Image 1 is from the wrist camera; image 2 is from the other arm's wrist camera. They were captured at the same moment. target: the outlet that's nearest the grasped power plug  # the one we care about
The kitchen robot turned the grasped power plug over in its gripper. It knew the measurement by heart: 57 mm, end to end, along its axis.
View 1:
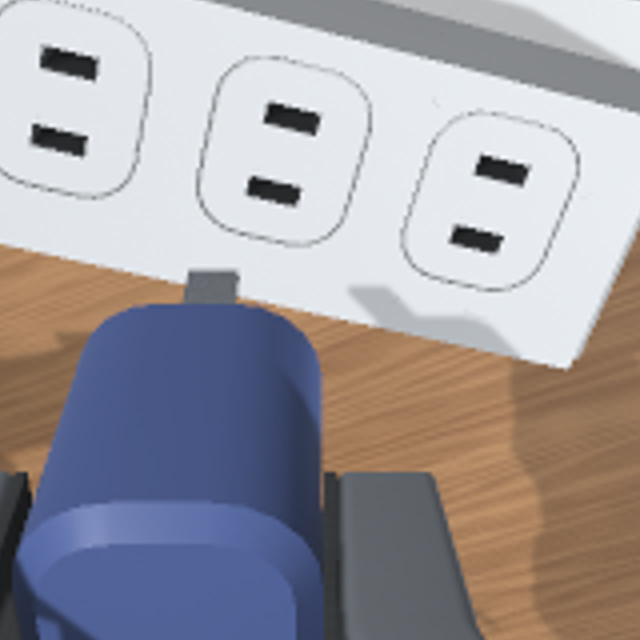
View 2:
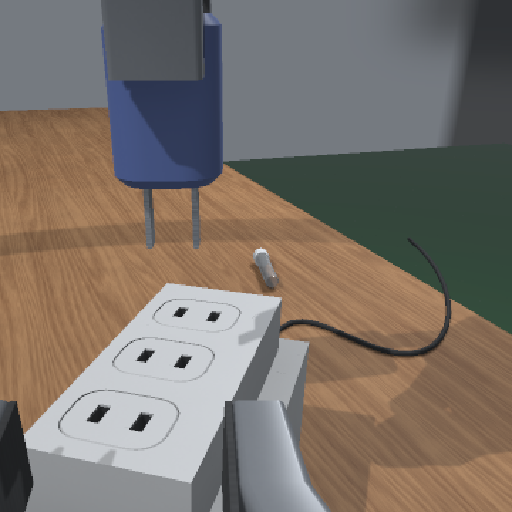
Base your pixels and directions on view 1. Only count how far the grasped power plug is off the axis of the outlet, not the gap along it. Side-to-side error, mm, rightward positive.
-6.6 mm
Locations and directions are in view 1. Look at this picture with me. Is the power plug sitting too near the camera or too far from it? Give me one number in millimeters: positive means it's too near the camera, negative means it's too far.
-5.6 mm
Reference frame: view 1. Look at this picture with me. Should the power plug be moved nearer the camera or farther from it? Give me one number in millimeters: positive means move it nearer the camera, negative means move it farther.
+5.6 mm
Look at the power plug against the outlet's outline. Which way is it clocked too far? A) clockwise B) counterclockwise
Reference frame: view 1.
B
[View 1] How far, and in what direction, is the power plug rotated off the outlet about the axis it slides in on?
14.2 degrees counterclockwise
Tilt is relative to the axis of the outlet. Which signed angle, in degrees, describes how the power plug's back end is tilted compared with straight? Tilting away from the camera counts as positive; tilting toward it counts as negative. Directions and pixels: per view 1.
-1.8°
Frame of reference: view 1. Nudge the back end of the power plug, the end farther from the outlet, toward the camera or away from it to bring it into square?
Away from it
